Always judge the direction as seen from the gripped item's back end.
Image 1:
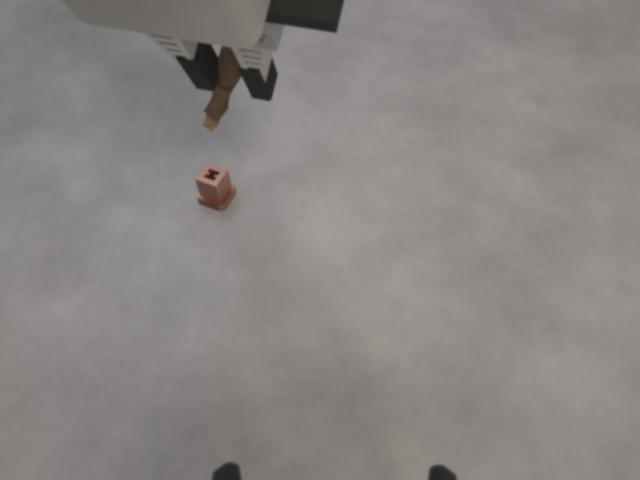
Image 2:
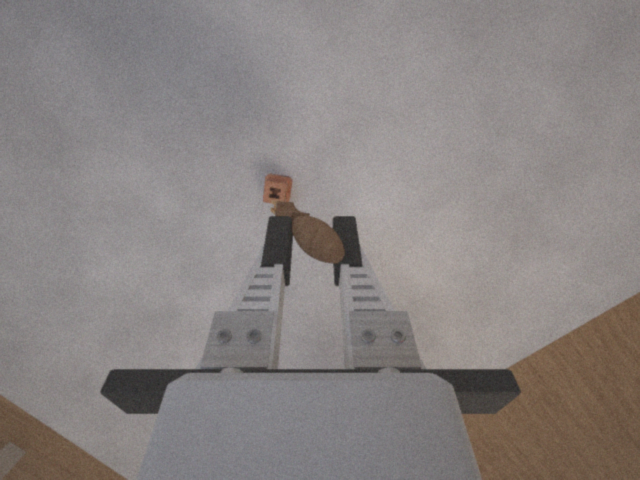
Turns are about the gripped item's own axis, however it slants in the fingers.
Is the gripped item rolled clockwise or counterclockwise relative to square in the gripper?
clockwise

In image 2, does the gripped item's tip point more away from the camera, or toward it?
away

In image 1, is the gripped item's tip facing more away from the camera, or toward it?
away
